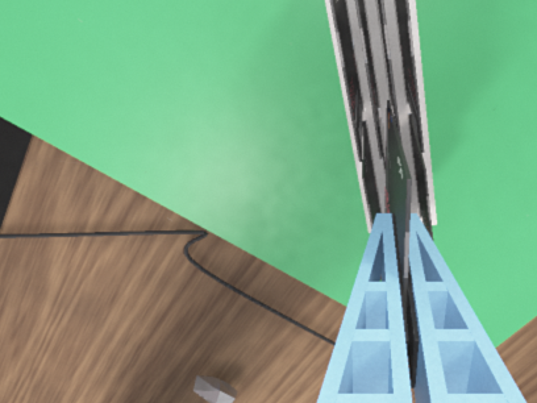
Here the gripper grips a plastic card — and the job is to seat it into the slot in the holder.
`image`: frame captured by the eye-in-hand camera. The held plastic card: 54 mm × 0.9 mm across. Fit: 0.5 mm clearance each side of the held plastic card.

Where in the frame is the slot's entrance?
[387, 173]
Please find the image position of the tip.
[386, 169]
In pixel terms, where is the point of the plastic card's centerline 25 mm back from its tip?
[389, 193]
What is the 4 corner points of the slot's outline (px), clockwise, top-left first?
[377, 120], [381, 119], [396, 219], [392, 220]
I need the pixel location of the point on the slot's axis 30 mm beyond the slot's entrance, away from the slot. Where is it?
[390, 206]
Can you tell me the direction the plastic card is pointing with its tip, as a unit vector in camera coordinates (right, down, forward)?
[0.00, -0.33, 0.94]
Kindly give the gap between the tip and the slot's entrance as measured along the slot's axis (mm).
33.0
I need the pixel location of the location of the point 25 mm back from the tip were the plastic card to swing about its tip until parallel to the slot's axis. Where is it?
[389, 203]
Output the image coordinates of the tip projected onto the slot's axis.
[390, 210]
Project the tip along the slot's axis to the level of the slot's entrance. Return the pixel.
[383, 135]
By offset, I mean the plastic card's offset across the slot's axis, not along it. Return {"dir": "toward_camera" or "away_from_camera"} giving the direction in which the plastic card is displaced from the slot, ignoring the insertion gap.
{"dir": "toward_camera"}
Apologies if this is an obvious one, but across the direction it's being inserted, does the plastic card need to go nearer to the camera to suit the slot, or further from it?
further
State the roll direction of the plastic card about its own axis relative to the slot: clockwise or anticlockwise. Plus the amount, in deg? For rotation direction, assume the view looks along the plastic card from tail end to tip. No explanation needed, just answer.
9.0 degrees clockwise
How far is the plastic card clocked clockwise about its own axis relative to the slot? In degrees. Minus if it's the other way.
9.0
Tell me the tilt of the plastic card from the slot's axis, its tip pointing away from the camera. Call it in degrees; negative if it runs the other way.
8.9
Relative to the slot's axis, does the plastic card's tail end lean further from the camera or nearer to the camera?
Nearer
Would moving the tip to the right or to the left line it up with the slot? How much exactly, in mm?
0.1 mm right
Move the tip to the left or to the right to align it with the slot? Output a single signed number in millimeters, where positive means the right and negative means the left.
0.1
